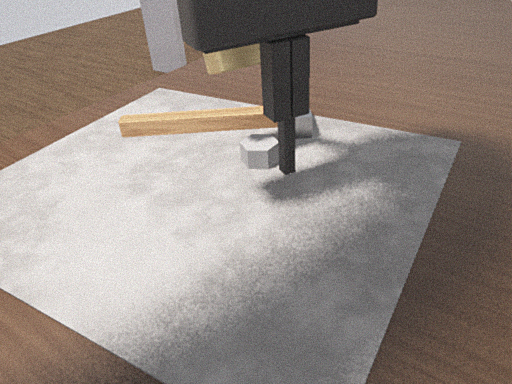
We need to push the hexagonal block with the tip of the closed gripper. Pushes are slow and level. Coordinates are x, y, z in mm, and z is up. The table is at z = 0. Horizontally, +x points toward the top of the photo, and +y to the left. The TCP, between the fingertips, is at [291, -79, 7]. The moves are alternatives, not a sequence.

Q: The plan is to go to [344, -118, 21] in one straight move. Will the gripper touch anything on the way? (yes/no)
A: no

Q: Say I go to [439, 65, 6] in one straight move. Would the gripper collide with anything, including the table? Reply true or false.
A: true

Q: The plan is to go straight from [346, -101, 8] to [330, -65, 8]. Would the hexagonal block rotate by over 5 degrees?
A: No.

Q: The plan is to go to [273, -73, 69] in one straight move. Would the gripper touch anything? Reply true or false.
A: false

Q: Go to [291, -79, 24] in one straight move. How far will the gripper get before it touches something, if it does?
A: All the way

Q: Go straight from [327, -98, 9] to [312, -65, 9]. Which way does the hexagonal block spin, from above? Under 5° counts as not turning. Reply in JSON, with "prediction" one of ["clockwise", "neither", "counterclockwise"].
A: {"prediction": "clockwise"}

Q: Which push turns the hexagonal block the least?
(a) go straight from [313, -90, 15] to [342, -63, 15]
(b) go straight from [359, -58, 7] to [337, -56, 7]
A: (b)

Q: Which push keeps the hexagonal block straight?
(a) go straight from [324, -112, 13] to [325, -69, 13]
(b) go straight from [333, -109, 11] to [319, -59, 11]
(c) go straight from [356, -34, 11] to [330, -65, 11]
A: (a)

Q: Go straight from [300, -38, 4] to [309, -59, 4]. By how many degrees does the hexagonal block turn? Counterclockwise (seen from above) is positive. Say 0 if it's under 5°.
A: 20

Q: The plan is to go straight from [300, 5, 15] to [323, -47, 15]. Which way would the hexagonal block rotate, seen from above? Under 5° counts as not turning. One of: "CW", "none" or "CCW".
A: none

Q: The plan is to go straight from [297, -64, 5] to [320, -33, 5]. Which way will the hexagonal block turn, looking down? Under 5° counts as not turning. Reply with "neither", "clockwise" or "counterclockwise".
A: clockwise

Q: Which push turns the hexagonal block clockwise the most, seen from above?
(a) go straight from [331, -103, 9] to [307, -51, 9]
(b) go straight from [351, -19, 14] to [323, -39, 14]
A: (a)
